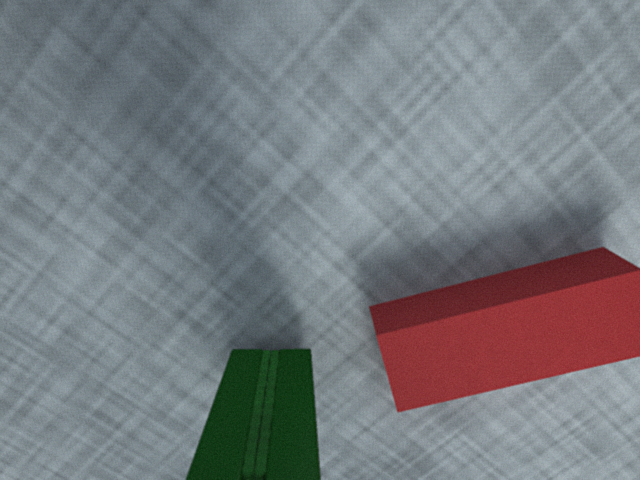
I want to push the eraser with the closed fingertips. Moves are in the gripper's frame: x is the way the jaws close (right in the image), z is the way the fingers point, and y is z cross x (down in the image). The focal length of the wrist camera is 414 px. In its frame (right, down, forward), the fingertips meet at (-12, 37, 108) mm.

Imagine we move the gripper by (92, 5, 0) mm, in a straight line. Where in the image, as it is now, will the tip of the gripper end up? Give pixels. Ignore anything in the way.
(613, 393)

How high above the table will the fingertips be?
5 mm

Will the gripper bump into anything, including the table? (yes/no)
yes
